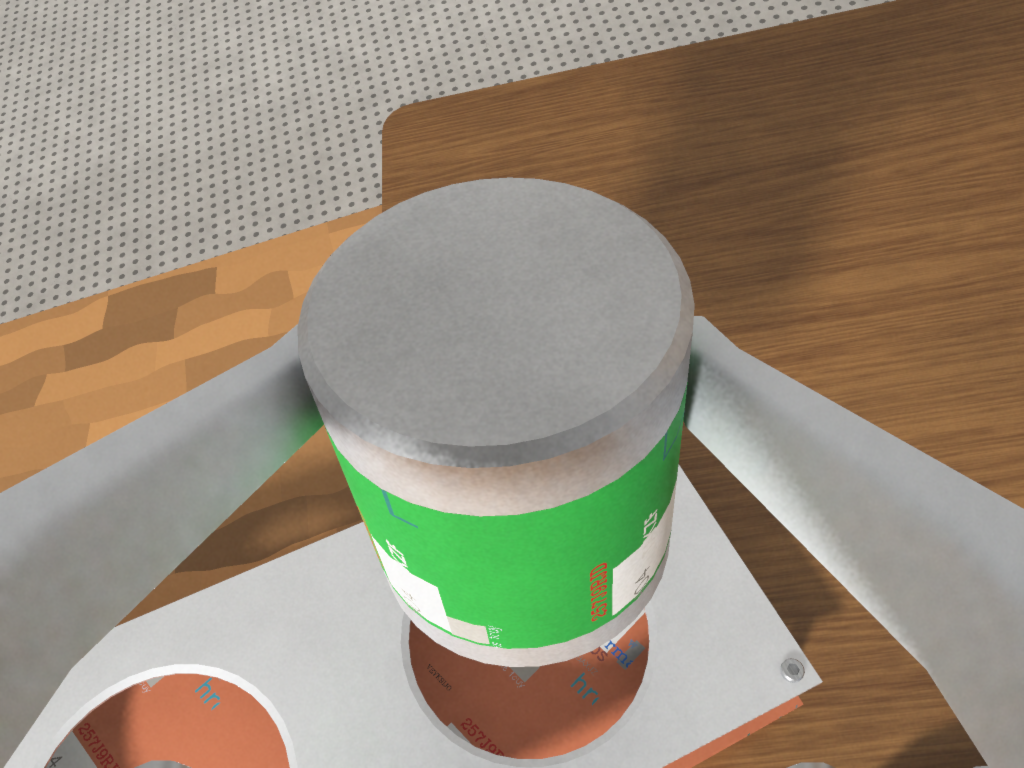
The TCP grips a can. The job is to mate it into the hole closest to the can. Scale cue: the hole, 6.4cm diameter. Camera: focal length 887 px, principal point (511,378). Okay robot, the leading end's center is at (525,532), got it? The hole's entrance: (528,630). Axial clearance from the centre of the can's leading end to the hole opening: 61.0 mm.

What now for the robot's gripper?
Swing the can's rear end 3° right and 5° toward the camera, pivoting on its leading end. Then push it straight in.
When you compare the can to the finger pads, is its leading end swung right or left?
right
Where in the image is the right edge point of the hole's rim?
(648,626)
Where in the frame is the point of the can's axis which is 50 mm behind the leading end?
(503,379)
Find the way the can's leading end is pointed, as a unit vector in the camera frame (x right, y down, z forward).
[0.08, 0.64, 0.76]
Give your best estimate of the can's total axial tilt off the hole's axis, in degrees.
6°
